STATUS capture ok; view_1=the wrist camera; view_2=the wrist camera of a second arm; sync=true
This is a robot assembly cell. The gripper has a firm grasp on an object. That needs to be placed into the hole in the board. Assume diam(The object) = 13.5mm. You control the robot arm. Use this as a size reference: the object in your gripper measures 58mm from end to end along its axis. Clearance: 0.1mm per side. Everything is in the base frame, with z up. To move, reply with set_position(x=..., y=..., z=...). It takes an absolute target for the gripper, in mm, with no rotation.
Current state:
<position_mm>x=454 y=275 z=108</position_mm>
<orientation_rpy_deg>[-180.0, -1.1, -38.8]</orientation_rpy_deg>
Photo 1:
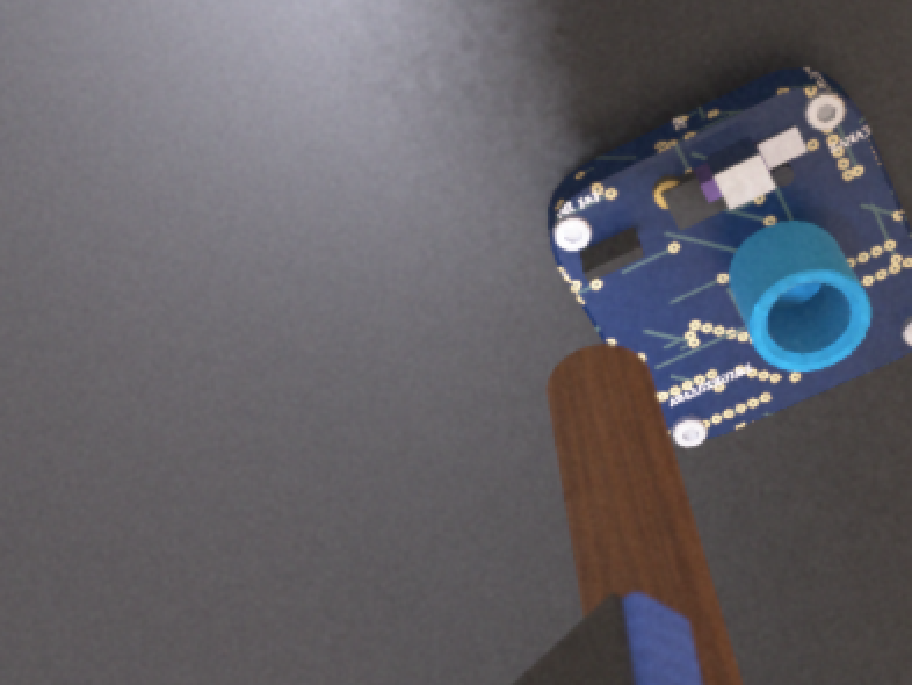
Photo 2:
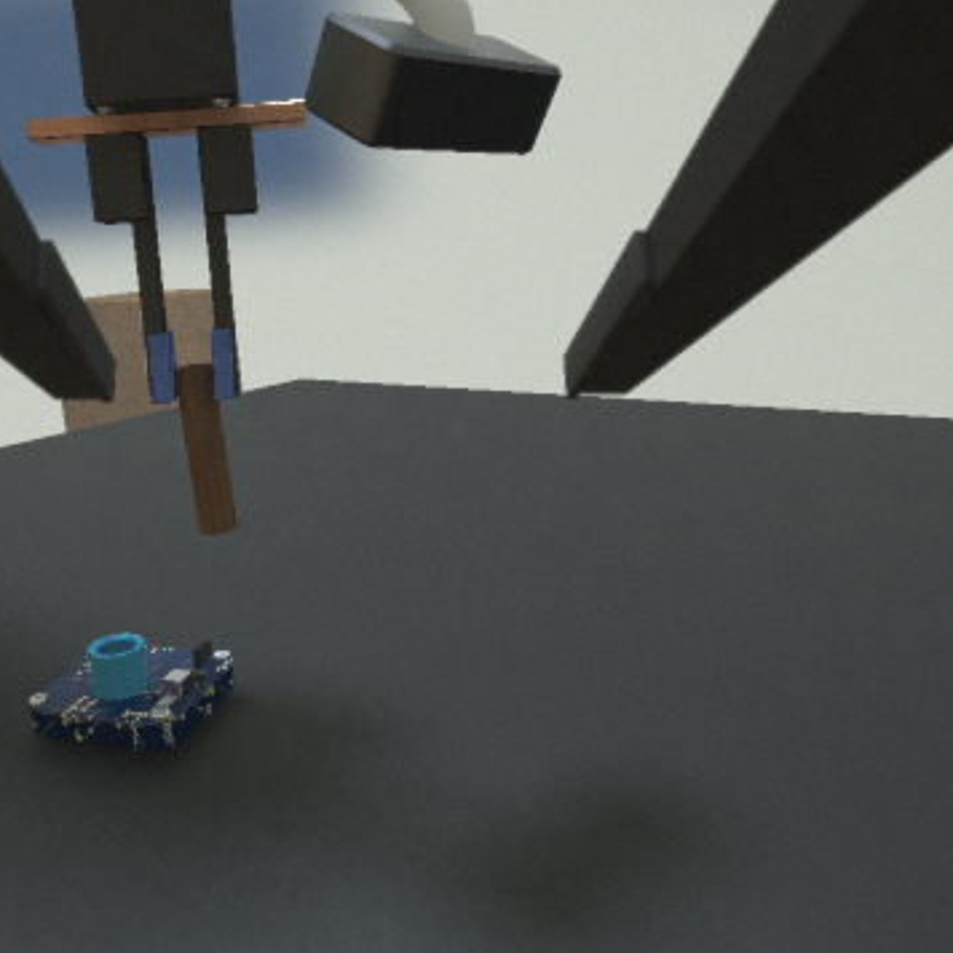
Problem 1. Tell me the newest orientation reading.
[-180.0, -1.1, -38.8]
